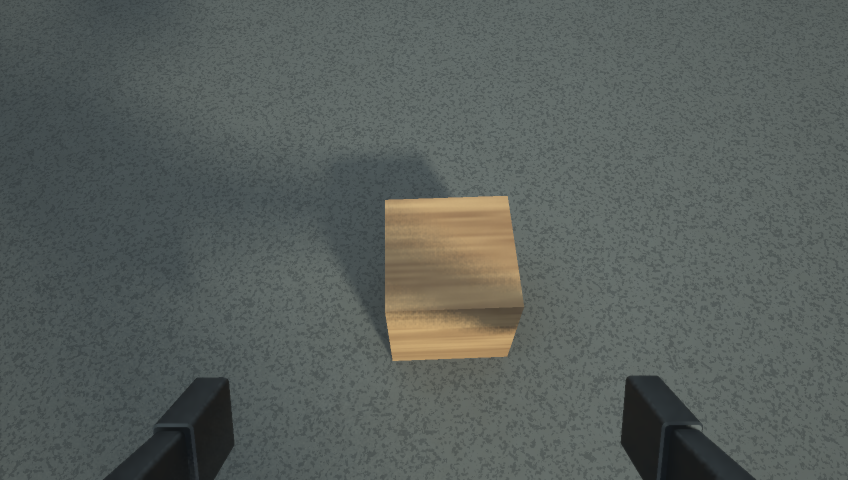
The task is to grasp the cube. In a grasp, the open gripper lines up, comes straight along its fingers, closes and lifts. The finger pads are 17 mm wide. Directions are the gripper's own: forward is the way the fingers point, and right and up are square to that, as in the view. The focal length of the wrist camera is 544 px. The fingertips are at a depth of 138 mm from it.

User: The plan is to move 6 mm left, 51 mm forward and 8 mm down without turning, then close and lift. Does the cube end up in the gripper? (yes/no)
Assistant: no
